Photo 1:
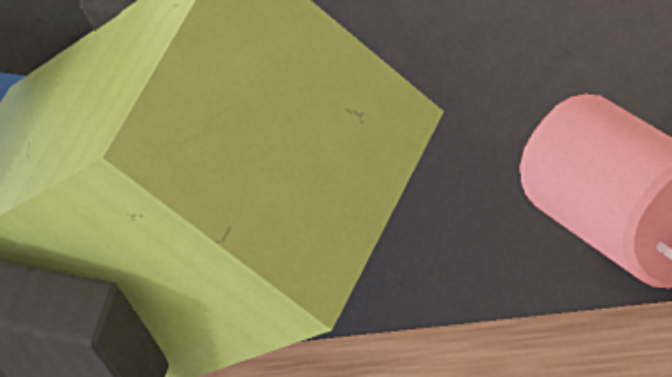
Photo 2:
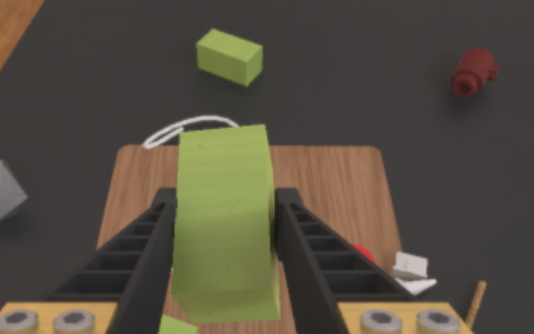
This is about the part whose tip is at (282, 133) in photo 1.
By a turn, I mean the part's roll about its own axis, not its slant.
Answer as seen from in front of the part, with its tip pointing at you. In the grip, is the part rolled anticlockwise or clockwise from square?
Clockwise

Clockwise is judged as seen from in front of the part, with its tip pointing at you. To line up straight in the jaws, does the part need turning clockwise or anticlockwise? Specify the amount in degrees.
Anticlockwise, 9.3°

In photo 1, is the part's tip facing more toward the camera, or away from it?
Toward

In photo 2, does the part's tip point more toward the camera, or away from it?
Away
